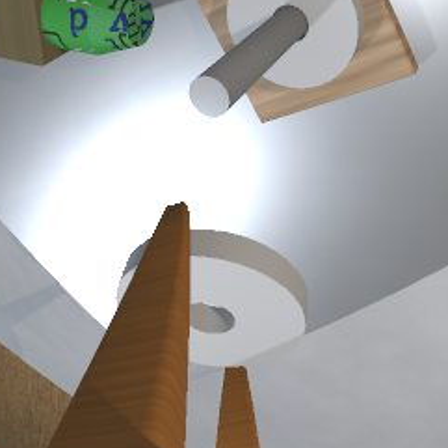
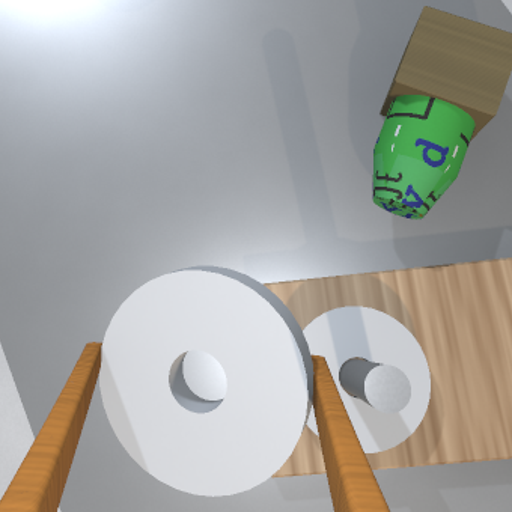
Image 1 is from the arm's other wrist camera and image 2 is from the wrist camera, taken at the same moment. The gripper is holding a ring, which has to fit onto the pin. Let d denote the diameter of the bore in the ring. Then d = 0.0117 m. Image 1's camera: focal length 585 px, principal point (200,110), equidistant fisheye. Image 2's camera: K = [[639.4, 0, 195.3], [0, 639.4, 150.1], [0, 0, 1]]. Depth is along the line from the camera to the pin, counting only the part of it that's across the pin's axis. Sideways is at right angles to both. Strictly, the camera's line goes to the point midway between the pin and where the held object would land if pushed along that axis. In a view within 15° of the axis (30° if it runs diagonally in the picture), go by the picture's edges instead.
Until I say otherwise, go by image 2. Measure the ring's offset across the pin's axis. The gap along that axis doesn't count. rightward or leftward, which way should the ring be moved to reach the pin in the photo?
rightward
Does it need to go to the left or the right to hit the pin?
right
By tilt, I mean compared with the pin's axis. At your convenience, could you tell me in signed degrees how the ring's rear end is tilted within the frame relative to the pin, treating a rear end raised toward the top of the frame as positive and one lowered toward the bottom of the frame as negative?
-13.0°
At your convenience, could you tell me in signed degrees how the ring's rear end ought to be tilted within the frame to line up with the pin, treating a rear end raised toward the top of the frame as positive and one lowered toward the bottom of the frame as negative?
+13.0°
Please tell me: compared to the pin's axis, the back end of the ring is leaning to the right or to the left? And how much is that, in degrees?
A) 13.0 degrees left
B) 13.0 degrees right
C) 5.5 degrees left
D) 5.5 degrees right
A
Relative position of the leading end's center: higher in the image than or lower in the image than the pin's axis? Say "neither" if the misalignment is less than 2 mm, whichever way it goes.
higher
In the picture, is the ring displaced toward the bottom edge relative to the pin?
No
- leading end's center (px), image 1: (214,291)
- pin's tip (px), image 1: (208,97)
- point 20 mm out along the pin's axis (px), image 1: (161,139)
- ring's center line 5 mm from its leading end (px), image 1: (210,309)
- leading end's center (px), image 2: (209,370)
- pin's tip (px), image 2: (387,388)
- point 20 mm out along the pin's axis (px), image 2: (405,395)
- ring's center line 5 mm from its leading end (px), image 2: (201,377)
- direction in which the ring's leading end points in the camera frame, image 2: [0.33, 0.05, 0.94]
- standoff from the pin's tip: 21 mm
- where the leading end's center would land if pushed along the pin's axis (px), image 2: (218,367)
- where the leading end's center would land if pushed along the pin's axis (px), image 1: (254,235)
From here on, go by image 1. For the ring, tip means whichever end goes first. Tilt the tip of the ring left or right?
Right
